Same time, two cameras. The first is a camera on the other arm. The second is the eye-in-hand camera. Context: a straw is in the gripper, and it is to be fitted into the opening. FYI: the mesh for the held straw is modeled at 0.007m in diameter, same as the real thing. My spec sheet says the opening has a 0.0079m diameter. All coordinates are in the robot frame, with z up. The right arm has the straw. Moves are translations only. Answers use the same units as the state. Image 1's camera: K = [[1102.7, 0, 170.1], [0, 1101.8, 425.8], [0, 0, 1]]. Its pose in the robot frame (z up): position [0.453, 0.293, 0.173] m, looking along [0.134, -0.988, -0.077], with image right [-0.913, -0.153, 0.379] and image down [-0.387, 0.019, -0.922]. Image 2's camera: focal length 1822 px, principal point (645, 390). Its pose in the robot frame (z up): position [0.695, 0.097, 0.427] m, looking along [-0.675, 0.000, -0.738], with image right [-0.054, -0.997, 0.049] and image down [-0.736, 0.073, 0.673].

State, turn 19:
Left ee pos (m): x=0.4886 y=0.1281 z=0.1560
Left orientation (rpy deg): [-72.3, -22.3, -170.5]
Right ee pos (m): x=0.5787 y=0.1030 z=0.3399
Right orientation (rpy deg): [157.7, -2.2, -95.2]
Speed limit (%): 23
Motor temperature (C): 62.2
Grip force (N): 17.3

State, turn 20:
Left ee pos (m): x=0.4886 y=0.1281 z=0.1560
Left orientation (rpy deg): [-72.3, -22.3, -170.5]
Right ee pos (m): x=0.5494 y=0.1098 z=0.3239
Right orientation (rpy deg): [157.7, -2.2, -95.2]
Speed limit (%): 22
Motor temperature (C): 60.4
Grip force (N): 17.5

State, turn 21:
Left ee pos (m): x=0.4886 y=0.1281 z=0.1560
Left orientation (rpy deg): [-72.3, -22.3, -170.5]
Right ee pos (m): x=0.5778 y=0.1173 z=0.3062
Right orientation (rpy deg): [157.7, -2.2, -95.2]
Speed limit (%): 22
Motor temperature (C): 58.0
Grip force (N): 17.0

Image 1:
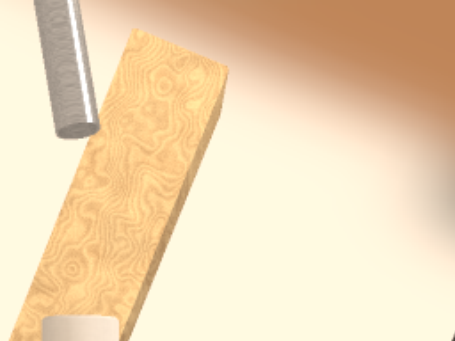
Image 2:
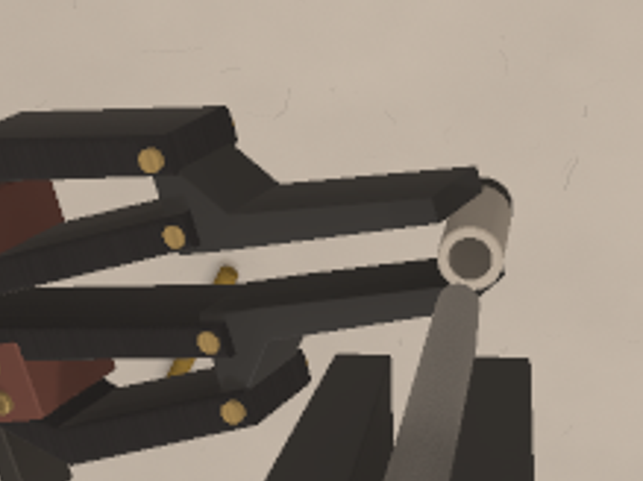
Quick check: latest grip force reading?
17.0 N
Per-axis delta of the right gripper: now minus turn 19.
x=-0.0009 y=0.0143 z=-0.0337
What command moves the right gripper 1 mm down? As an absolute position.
x=0.5778 y=0.1173 z=0.3052
